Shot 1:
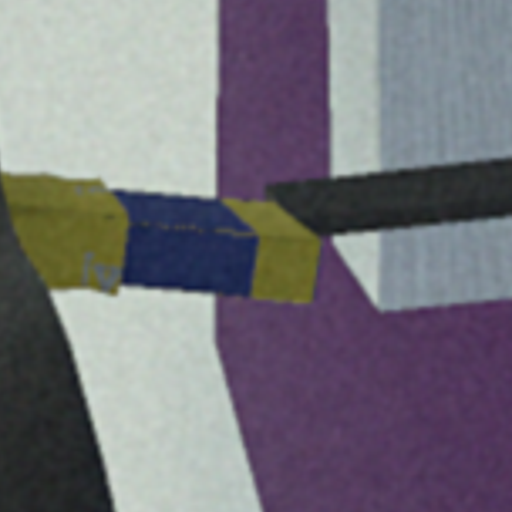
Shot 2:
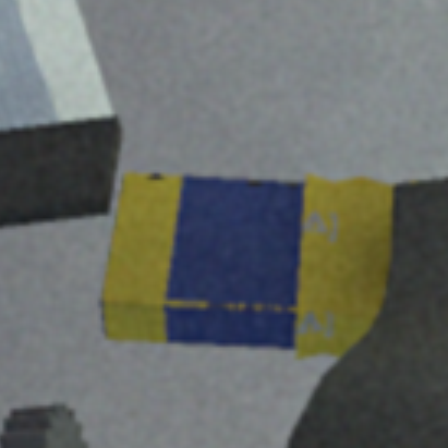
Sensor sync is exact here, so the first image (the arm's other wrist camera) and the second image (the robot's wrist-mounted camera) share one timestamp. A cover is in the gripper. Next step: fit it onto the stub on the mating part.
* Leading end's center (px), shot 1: [293, 250]
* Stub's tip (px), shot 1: [278, 211]
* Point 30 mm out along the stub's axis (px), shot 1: [27, 238]
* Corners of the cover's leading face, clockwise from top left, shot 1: [275, 202], [324, 241], [314, 305], [266, 259]
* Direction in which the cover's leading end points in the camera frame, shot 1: [1.00, 0.09, 0.01]
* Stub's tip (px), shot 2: [113, 163]
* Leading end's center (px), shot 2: [113, 253]
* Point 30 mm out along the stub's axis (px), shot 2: [366, 131]
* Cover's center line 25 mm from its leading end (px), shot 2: [341, 266]
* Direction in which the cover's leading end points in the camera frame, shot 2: [-1.00, -0.05, -0.07]
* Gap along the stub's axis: 1.7 mm
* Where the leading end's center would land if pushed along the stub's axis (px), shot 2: [98, 255]
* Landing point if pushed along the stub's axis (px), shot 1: [309, 249]

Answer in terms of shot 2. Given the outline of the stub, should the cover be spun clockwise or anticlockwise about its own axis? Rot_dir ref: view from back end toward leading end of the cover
Clockwise

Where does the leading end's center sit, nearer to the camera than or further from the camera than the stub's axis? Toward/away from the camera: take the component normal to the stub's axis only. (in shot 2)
Nearer

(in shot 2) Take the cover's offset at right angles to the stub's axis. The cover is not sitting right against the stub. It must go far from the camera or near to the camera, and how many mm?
Far from the camera, by 11.2 mm.

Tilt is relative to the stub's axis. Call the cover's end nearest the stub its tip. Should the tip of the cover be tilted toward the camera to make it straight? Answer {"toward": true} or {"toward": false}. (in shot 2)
{"toward": false}

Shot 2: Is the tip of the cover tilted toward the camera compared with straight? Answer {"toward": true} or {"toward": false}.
{"toward": true}

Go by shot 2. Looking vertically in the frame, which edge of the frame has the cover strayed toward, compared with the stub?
The bottom edge

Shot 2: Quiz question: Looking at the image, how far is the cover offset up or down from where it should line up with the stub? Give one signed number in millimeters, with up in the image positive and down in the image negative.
-10.2 mm

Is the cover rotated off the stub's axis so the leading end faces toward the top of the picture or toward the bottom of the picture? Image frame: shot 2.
Up

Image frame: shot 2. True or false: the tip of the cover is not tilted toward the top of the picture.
False

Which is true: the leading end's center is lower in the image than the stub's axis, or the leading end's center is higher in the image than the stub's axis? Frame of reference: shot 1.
Lower
